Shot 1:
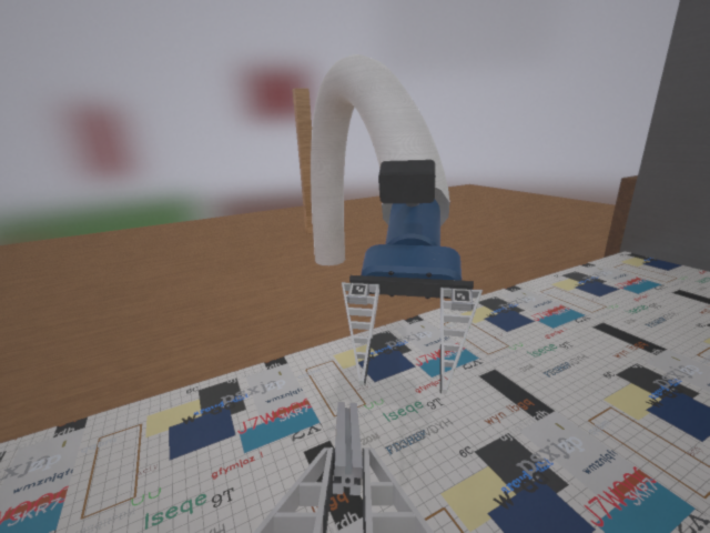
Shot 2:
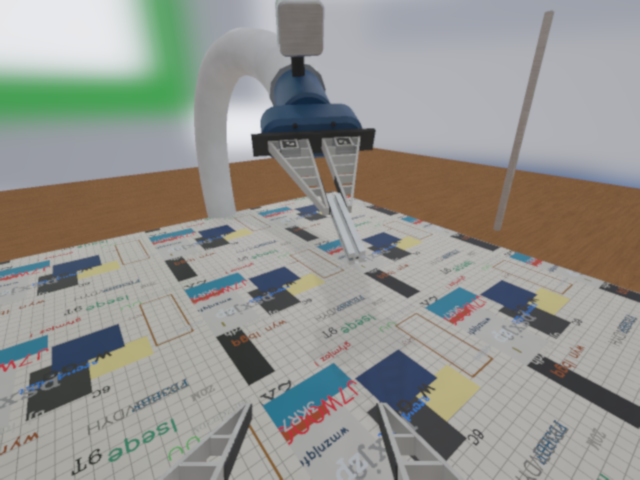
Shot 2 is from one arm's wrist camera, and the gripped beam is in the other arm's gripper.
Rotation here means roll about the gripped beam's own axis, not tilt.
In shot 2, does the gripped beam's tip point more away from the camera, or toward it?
toward

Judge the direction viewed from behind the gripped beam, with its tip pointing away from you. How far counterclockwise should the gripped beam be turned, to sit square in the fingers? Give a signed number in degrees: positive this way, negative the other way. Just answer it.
6

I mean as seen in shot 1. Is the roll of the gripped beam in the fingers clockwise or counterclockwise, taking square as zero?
clockwise

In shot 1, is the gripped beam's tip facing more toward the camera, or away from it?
away
